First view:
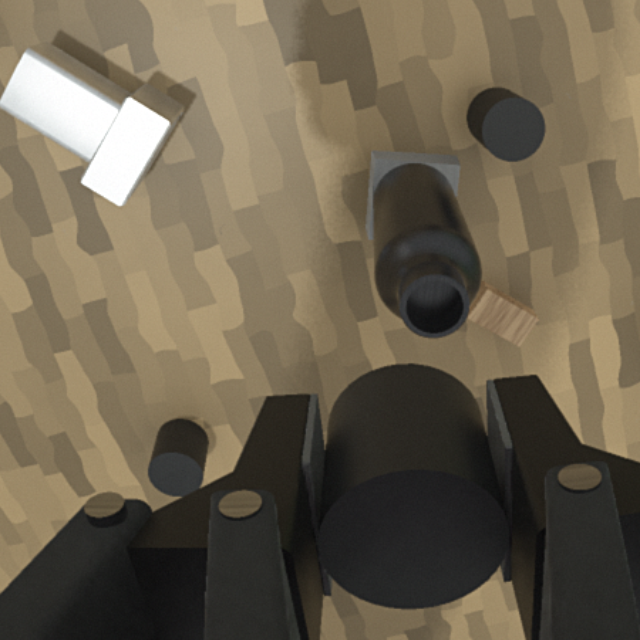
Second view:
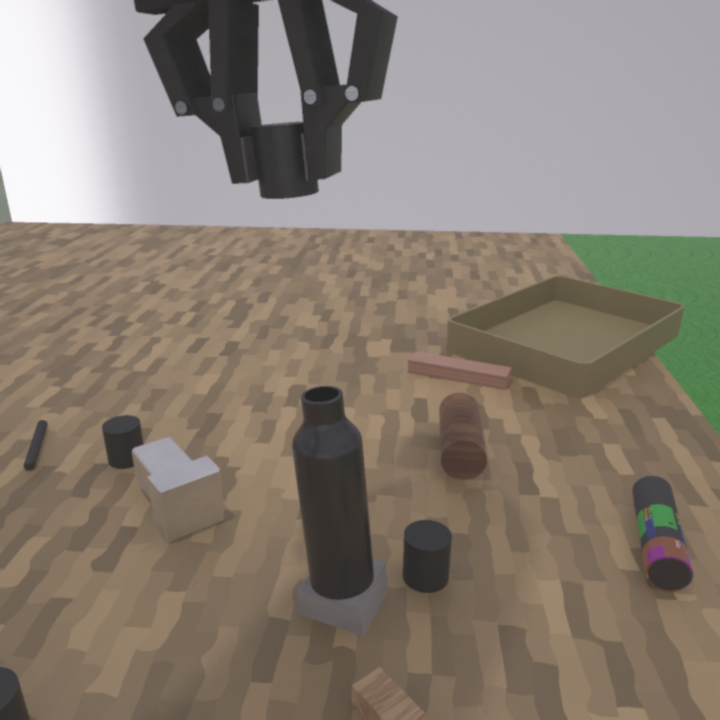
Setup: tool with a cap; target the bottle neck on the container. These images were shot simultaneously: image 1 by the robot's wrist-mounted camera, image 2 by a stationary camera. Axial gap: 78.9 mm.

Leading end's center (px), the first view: (405, 430)
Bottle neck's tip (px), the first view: (434, 307)
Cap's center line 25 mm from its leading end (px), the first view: (413, 539)
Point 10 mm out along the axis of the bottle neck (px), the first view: (438, 324)
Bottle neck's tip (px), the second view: (321, 394)
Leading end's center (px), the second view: (289, 194)
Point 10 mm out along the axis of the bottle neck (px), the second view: (319, 372)
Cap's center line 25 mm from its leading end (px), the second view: (281, 126)
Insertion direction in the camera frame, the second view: [0.08, 0.92, 0.38]
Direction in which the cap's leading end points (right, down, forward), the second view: [0.08, 0.92, 0.38]
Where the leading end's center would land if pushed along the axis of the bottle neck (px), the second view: (311, 377)
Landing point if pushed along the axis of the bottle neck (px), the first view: (391, 251)

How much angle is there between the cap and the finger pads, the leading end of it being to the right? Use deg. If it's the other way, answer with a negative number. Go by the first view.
0.0

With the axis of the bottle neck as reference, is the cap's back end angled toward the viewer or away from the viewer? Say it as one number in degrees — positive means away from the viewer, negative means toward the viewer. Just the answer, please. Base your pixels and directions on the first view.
0.0

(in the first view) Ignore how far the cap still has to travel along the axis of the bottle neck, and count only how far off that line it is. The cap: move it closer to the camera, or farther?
Farther

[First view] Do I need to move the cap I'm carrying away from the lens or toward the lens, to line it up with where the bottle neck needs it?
I need to move it away from the lens.

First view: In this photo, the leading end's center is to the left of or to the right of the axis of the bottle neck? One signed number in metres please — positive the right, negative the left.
-0.0087
